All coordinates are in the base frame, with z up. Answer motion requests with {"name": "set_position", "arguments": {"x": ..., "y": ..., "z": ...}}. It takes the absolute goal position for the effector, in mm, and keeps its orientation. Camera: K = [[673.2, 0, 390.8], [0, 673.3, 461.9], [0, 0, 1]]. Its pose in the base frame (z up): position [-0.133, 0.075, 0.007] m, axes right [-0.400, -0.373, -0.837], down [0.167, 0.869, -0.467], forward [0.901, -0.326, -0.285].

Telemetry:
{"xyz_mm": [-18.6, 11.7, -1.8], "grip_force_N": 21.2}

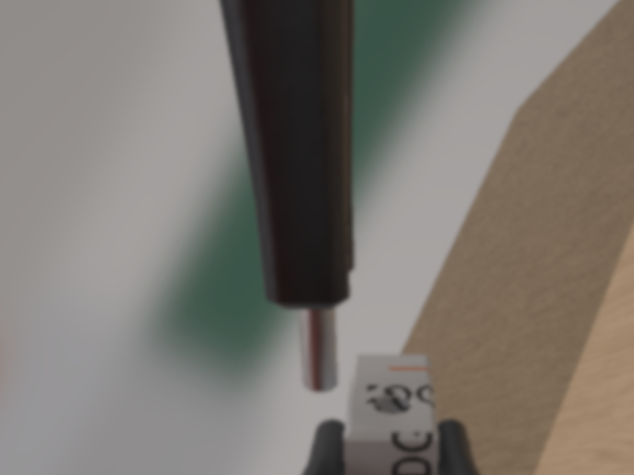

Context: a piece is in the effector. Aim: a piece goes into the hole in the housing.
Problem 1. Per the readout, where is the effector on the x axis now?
-18.6 mm
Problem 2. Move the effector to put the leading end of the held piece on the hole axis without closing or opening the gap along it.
{"name": "set_position", "arguments": {"x": -27.2, "y": 9.4, "z": -14.4}}
